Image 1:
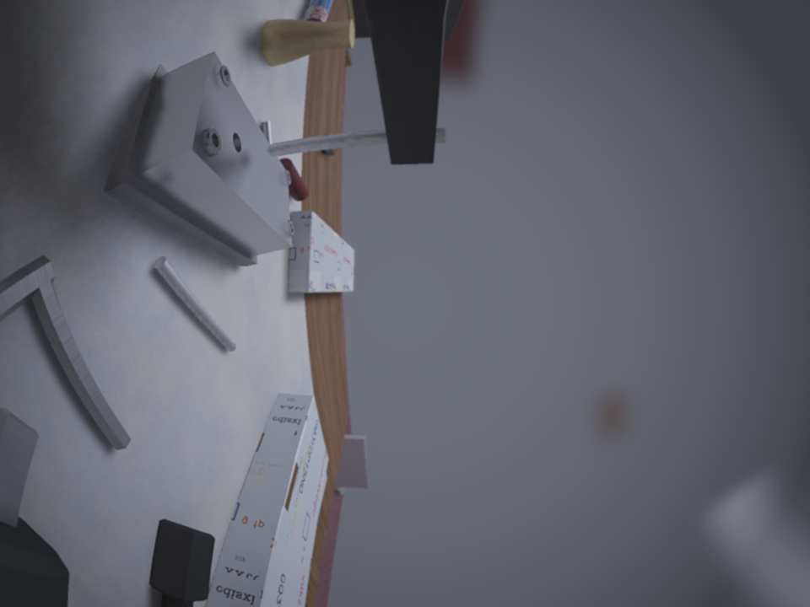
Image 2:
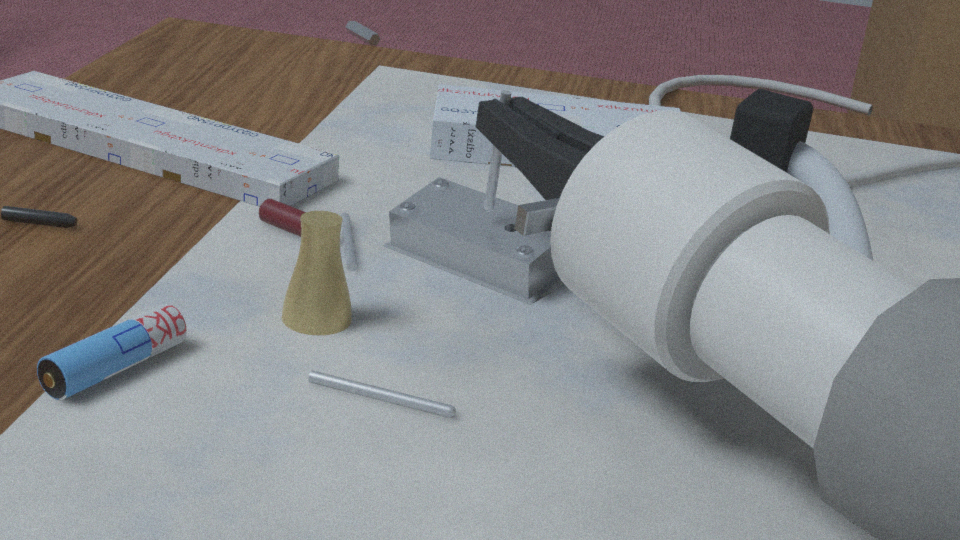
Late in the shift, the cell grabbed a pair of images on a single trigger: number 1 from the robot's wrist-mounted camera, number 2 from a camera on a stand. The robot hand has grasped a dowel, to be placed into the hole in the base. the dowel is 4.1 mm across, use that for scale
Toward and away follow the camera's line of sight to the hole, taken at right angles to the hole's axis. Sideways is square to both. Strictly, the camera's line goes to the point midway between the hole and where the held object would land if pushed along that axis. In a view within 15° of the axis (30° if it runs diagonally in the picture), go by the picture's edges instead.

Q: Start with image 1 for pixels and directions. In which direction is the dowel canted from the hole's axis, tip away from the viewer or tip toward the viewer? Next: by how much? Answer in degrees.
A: 9° away
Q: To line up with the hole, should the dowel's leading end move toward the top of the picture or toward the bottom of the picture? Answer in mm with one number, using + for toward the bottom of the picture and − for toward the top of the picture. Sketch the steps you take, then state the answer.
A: Tip at (267, 151), hole at (237, 142)
Gap along the axis ≈ 5.2 mm
Pushed straight in, it lands at (251, 156)
Its miss has a component of 17.2 px toward the bottom of the picture
Scale that way ≈ 3.41 px/mm
Offset = 17.2 / 3.41 = 5.0 mm
So: -5.0
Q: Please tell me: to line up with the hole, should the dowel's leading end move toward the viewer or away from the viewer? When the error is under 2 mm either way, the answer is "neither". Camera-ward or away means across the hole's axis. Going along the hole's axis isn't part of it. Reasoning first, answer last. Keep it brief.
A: Image 1: tip at (267, 151), hole at (237, 142)
Image 2: tip at (488, 211), hole at (511, 227)
Let g be the gap along the axis, d the offset away from image 1's camera, and s the offset downward in image 1
s ≈ 5.0 mm
In image 1 it looks 7.9 mm out along the axis: 0.93 g + 0.36 d - 0.01 s = 7.9
In image 2 it looks -9.1 mm across the axis (right is positive): -0.99 d - 0.1 s = -9.1
Solving: g = 5.2 mm, d = 8.7 mm
So: Toward
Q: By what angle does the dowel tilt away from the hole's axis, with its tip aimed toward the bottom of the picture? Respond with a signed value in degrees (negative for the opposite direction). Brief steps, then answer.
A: Tip at (267, 151)
50 mm back along its center line: (444, 135)
If it were straight, that would be at (438, 120)
The difference has a component of 13.6 px toward the bottom of the picture
At about 3.43 px/mm, that's 13.6 / 3.43 = 4.0 mm
Its tail end leans asin(4.0 / 50) = 5° that way, so its tip points toward the top of the picture
So: -5
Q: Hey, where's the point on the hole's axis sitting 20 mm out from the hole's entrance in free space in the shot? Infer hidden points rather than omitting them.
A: (308, 122)
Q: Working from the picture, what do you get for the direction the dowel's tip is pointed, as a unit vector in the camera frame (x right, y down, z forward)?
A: [-1.00, 0.02, 0.04]
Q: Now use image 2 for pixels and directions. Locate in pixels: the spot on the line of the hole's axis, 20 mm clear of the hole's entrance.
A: (511, 184)
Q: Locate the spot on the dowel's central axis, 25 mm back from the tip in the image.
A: (497, 153)
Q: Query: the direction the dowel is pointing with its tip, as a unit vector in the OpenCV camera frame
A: [-0.13, 0.87, 0.48]
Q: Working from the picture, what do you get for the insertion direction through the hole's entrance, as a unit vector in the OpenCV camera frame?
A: [0.02, 0.82, 0.57]
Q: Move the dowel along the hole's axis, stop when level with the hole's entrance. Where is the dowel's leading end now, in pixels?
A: (488, 222)
